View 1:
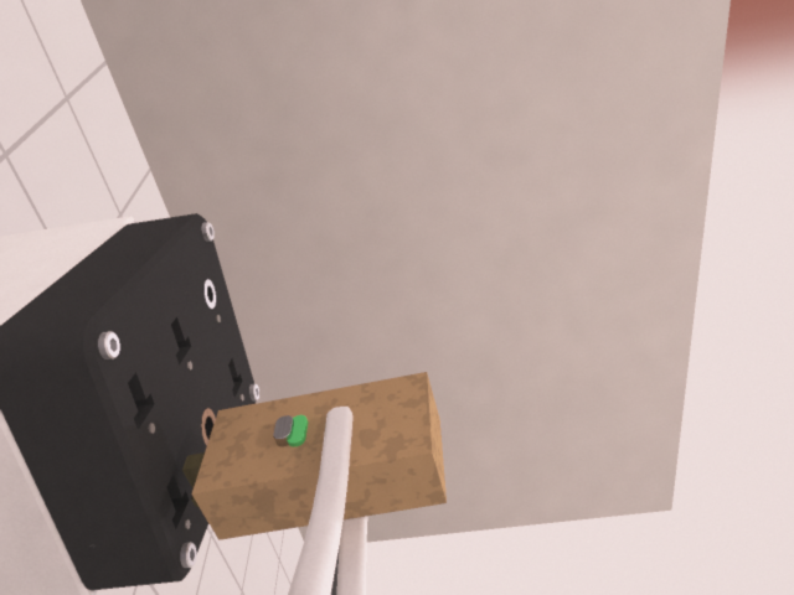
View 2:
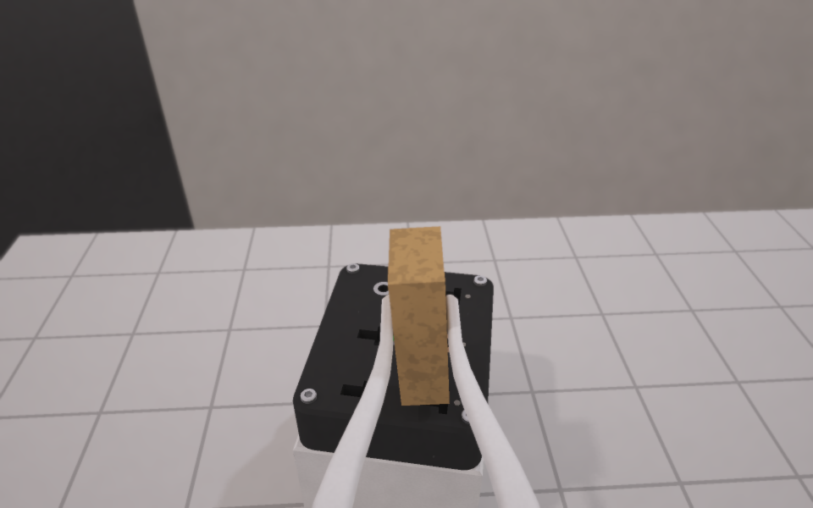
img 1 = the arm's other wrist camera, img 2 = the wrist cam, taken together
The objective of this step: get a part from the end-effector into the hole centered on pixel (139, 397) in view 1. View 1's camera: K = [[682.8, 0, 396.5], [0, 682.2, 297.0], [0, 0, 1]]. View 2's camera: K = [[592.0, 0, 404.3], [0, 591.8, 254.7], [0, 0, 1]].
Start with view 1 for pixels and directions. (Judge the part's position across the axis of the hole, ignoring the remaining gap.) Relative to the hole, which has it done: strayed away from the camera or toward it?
away
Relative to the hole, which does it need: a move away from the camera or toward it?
toward
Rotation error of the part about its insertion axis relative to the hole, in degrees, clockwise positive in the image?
-9
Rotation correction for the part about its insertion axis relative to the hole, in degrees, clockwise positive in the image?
+9
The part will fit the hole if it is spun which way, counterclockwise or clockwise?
clockwise
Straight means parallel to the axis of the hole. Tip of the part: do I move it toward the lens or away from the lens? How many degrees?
Toward the lens, 2°
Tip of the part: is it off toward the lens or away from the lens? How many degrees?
Away from the lens, 2°
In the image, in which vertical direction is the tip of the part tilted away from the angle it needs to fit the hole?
Down
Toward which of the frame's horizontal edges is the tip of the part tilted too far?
Toward the bottom edge
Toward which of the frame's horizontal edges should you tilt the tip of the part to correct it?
Toward the top edge
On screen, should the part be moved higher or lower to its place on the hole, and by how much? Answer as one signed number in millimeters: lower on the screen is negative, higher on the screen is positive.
+17.4 mm
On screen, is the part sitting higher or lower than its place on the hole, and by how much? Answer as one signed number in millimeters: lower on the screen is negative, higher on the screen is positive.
-17.4 mm
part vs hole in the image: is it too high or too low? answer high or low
low
